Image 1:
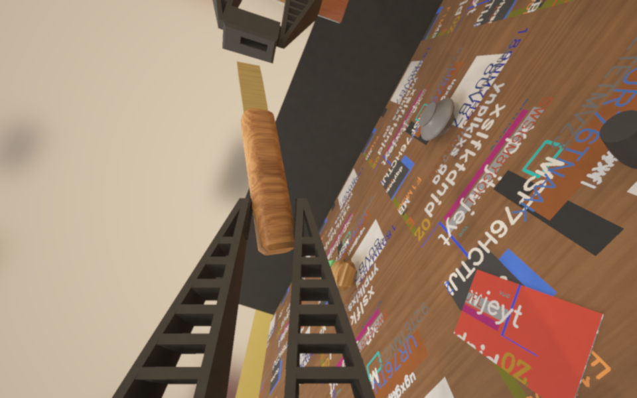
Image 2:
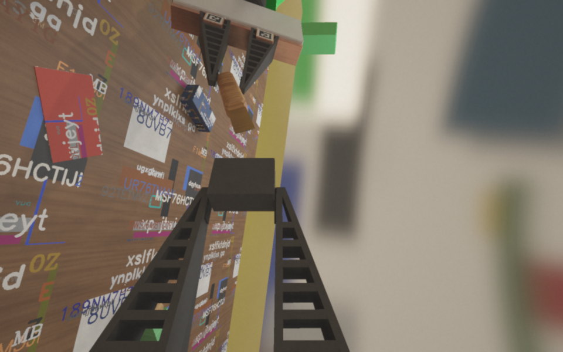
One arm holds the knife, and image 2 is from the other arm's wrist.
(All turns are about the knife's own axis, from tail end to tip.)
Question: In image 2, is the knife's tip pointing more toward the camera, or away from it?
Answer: Toward

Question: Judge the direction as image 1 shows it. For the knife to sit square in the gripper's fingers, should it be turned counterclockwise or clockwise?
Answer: Counterclockwise

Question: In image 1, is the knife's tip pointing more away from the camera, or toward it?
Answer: Away
